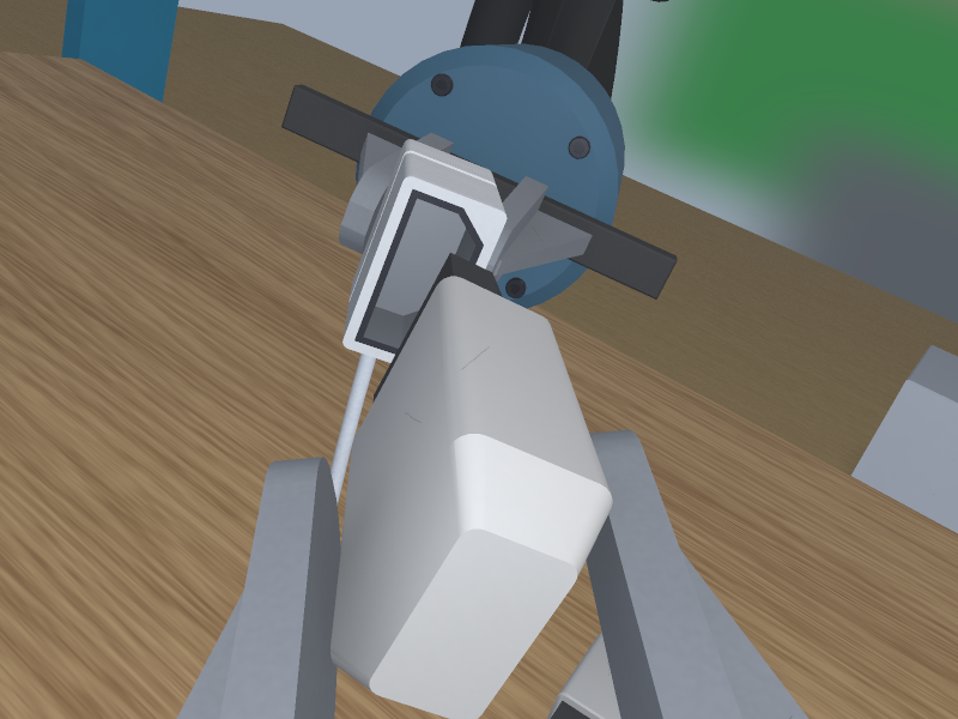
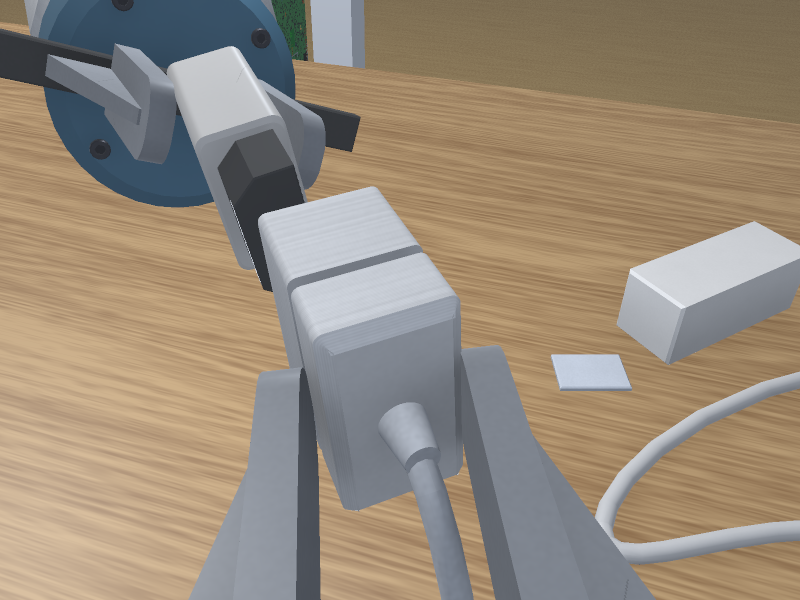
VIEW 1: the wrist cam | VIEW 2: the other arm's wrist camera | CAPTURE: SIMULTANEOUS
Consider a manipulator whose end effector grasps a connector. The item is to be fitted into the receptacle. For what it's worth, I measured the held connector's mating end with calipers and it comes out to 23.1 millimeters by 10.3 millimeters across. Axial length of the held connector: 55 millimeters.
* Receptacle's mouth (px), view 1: [422, 281]
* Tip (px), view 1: [445, 340]
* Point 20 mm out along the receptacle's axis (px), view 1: [424, 336]
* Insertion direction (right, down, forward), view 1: [-0.07, -0.44, 0.90]
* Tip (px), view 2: [281, 239]
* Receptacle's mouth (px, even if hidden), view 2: [332, 289]
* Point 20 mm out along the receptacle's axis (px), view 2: [295, 219]
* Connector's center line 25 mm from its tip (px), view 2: [247, 169]
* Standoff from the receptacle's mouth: 16.7 mm
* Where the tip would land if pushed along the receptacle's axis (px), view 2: [310, 301]
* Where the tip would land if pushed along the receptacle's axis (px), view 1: [440, 294]

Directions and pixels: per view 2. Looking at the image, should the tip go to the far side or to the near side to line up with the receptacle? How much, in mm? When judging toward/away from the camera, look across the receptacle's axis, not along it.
Near side, 0.2 mm

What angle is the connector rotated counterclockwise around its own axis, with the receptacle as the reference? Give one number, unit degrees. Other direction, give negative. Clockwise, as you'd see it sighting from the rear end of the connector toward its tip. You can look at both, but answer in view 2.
-5.6

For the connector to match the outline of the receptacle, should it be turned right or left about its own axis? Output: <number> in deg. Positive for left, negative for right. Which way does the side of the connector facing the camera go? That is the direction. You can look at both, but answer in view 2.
-5.6
